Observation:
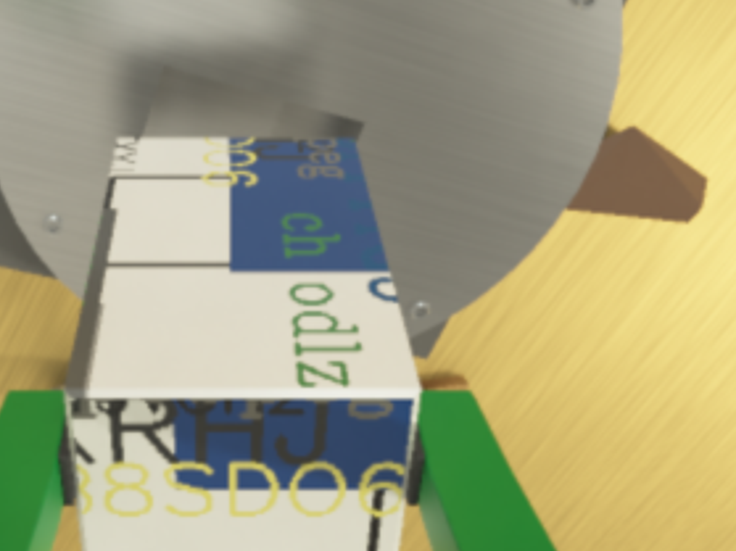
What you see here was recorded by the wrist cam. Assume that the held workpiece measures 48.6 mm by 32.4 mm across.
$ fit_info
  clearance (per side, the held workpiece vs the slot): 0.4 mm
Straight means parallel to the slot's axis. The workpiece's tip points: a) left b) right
b

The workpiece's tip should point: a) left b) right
a

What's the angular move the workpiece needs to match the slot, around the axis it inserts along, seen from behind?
18 degrees clockwise

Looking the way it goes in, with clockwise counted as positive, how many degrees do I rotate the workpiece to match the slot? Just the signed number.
+18

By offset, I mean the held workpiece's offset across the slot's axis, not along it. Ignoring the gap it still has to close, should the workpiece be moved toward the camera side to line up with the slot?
No

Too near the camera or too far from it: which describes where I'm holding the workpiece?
Too near the camera.

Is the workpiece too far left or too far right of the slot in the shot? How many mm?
Left, 4.4 mm

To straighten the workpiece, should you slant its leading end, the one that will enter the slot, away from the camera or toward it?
toward
